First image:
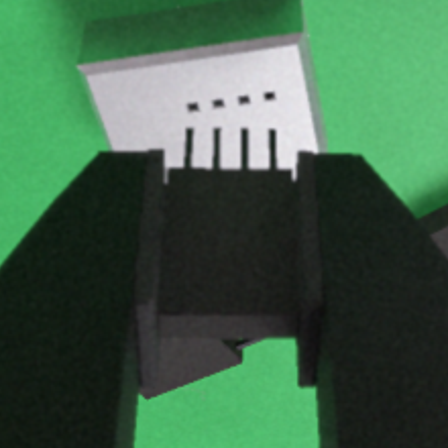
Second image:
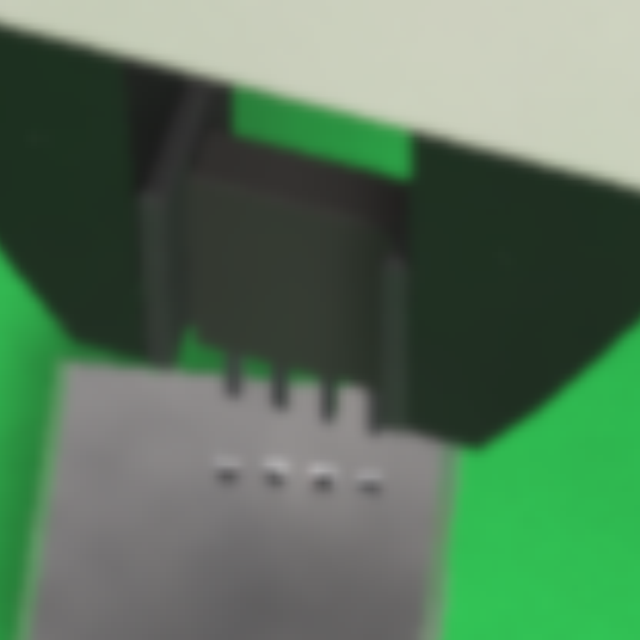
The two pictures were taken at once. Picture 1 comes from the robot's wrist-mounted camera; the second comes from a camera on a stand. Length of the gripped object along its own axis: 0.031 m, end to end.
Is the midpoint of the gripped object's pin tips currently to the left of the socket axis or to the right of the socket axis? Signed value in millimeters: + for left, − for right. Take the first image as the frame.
-0.1
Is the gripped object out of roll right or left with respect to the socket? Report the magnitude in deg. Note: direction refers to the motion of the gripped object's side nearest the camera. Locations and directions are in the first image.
Right, 11.6°
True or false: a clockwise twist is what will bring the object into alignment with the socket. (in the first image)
False
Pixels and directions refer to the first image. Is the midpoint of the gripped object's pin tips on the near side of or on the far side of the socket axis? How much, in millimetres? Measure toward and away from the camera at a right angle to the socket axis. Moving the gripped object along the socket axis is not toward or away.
Near side, 1.5 mm
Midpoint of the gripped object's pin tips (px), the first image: (231, 130)
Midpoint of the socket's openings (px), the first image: (231, 102)
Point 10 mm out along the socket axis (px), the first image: (230, 153)
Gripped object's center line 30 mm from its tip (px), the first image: (228, 322)
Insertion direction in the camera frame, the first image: [-0.02, -0.64, 0.77]
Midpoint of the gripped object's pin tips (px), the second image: (304, 410)
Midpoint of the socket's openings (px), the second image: (298, 477)
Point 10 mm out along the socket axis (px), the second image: (297, 407)
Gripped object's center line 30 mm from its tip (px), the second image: (302, 182)
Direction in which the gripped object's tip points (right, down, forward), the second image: [0.02, 0.55, 0.84]
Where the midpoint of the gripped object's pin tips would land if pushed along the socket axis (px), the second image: (305, 461)
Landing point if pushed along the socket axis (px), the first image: (231, 93)
